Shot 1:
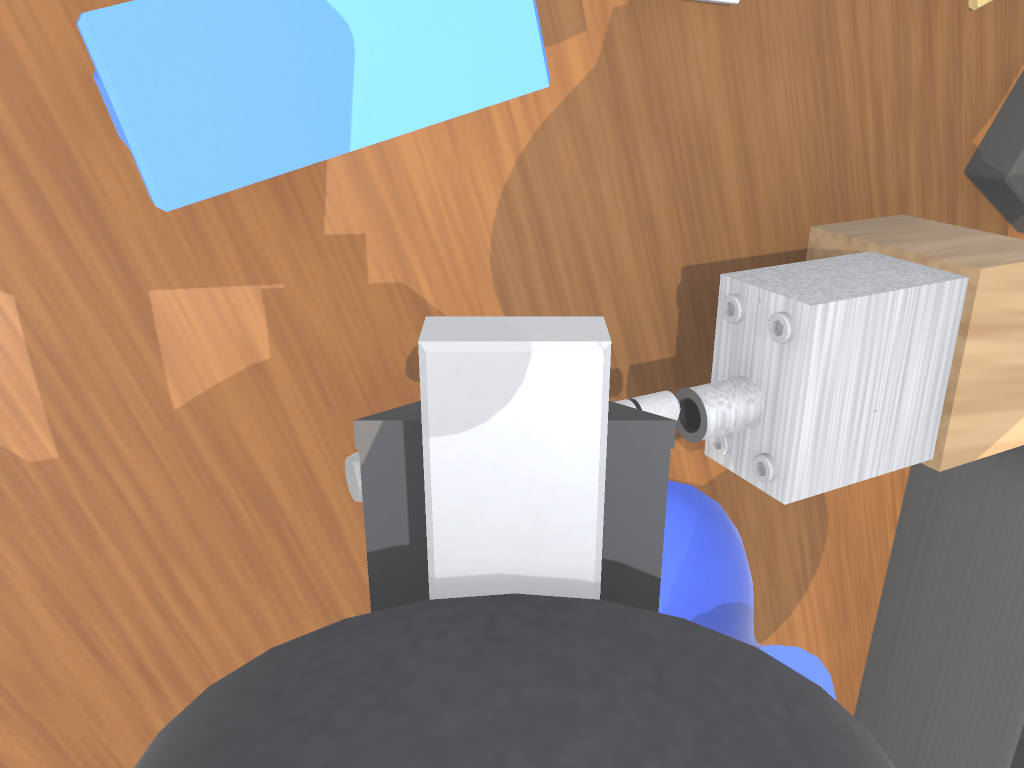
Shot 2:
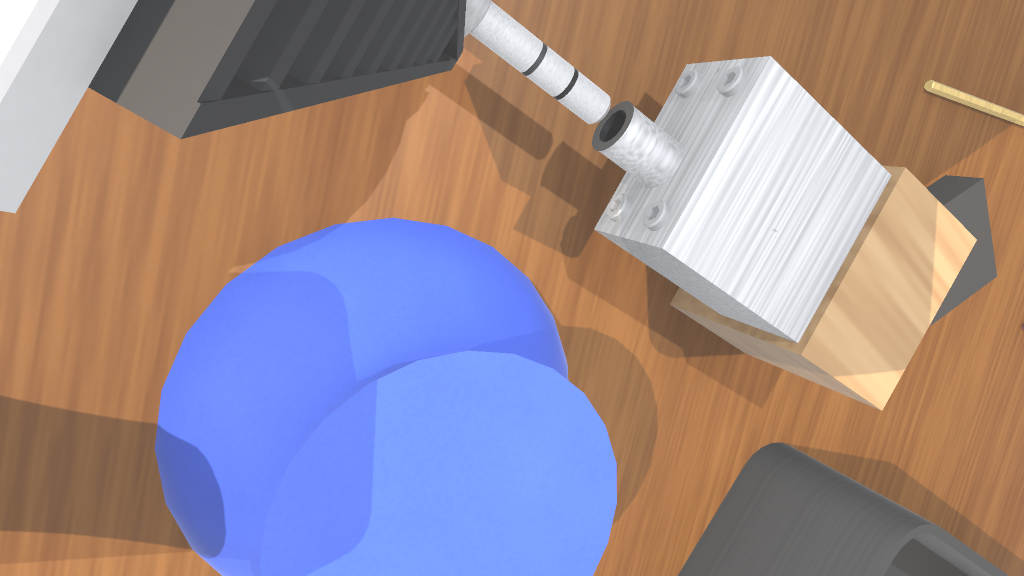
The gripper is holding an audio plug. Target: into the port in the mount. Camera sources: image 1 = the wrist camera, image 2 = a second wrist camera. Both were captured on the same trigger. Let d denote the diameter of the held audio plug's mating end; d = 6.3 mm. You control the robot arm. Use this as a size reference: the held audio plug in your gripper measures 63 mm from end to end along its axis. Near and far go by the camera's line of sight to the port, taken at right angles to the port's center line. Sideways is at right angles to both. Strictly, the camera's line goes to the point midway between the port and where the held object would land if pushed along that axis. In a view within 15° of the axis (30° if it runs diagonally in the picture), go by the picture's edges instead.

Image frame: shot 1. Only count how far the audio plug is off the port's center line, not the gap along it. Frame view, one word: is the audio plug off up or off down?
up

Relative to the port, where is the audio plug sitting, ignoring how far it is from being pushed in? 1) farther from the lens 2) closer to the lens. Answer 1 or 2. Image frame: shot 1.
1

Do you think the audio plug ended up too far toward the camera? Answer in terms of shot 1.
No

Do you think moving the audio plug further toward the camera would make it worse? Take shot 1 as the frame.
No
